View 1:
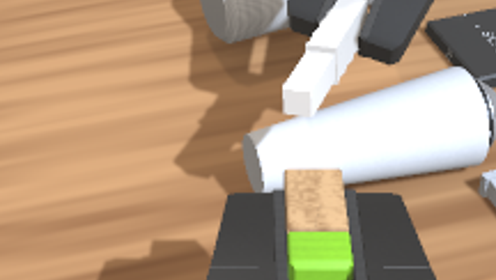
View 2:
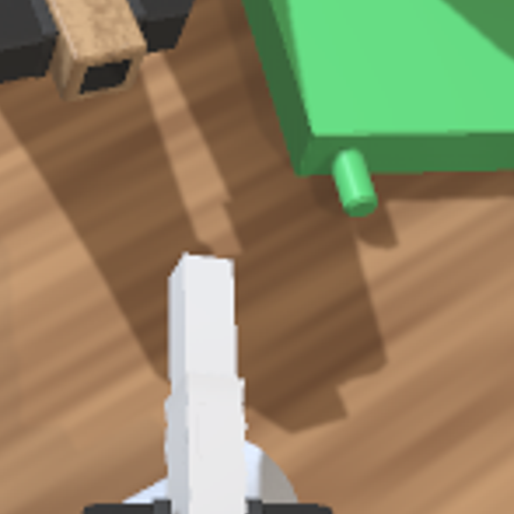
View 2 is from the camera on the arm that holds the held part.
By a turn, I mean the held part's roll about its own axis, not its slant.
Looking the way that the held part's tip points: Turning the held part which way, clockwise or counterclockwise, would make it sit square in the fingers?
counterclockwise

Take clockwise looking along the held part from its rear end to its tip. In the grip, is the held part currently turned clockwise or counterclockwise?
clockwise

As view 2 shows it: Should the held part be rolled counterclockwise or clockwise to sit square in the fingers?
counterclockwise
